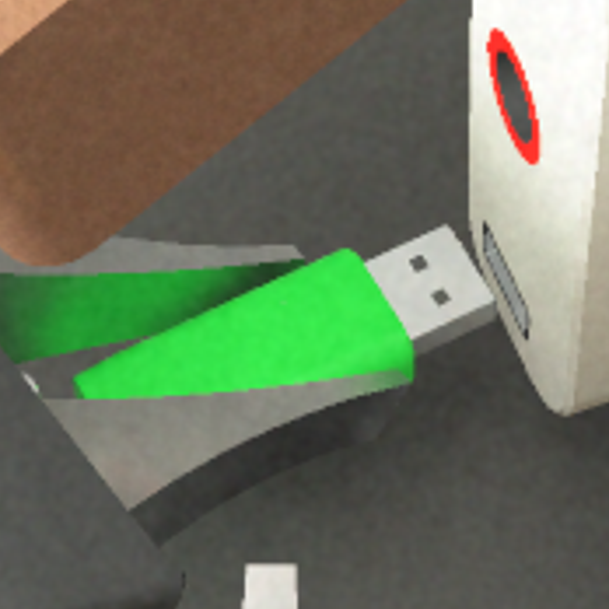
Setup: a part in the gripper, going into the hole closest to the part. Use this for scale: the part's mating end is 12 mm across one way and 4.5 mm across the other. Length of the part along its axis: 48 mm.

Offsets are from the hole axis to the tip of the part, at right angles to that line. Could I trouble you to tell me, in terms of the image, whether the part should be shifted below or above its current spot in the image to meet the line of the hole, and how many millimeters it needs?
Below, 2.3 mm
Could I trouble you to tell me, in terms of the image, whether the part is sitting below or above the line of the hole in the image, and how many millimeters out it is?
Above, 2.3 mm
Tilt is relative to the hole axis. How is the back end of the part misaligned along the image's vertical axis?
Tilted down
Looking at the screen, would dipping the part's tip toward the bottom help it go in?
Yes
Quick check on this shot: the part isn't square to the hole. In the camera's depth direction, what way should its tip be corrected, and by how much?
Toward the camera, 3.8°
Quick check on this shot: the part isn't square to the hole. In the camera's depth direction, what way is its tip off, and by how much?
Away from the camera, 3.8°
